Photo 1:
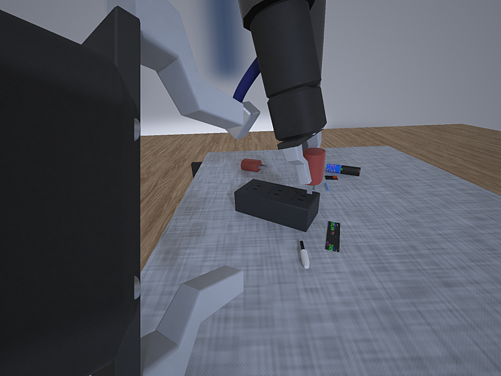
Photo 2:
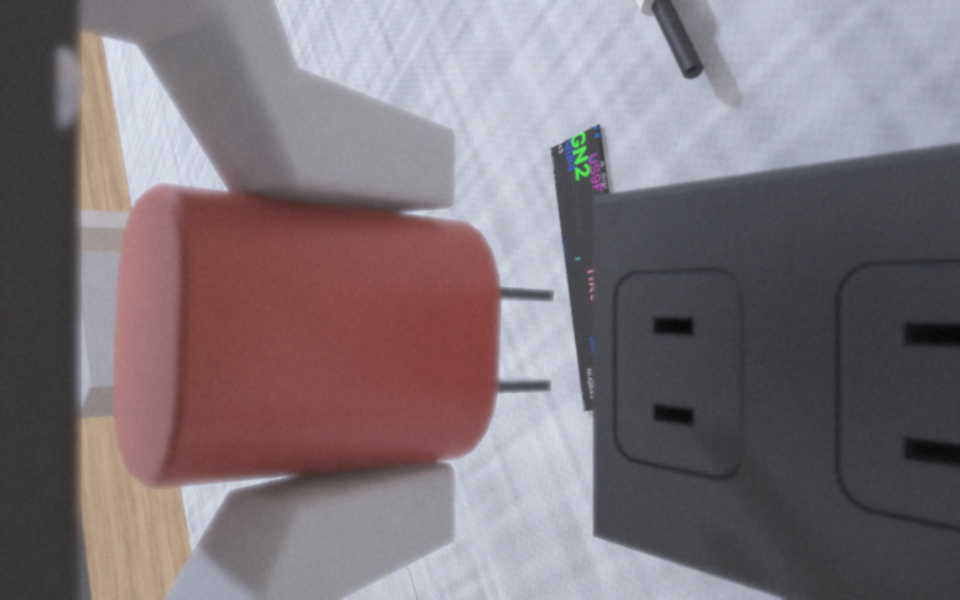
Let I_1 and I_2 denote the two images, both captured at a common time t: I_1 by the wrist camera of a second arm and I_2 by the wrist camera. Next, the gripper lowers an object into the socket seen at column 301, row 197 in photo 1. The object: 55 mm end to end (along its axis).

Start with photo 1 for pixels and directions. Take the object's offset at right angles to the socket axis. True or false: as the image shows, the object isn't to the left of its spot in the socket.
True
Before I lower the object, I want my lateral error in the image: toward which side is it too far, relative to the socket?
The right.
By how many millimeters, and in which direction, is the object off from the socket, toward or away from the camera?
8 mm toward the camera
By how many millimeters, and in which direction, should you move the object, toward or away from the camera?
8 mm away from the camera
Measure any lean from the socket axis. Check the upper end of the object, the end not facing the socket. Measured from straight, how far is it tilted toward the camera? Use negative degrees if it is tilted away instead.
2°
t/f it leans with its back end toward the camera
true
